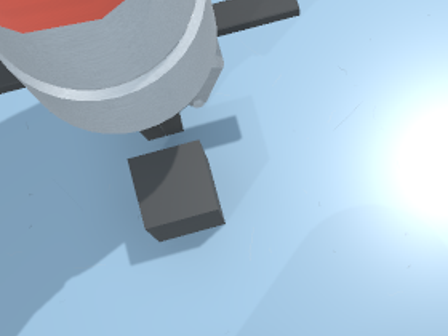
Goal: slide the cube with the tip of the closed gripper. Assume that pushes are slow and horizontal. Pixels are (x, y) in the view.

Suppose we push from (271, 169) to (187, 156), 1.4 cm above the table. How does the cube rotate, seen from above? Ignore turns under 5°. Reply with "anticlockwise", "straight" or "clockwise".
anticlockwise
